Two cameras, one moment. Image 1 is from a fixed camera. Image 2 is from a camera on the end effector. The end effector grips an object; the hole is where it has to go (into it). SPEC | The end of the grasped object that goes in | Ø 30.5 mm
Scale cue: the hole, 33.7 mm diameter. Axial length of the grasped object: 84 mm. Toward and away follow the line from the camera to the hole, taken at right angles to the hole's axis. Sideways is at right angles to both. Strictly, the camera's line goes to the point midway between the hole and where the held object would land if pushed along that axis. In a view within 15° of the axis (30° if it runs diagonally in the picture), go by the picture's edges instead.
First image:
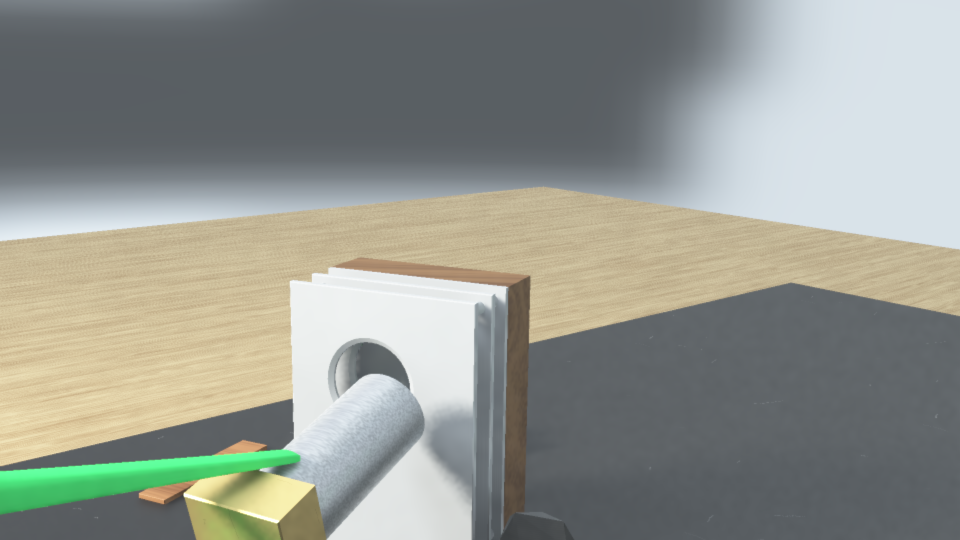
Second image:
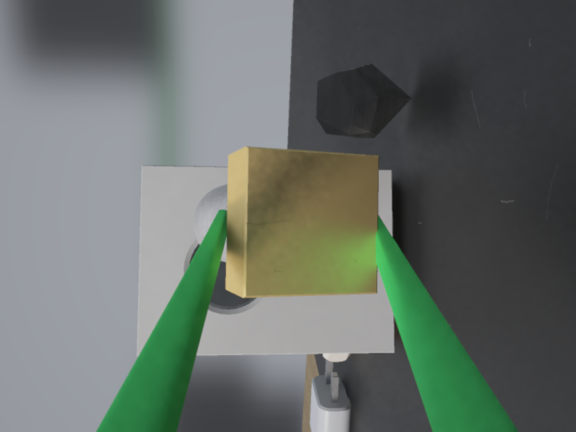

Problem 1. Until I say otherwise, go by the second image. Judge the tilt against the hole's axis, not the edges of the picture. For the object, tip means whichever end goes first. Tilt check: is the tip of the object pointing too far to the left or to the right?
left

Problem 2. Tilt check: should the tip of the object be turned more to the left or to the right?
right

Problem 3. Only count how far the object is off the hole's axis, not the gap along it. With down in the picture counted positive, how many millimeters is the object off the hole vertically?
-18.2 mm

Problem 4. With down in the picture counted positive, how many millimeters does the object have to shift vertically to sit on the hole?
18.2 mm

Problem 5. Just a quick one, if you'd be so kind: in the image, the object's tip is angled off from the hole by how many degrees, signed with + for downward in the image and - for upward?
-4.0°

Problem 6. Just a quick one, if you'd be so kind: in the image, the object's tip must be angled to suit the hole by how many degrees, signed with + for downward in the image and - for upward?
+4.0°

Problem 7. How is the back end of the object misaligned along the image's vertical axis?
Tilted down

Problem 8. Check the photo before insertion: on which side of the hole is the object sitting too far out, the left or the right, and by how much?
The right, 0.9 mm
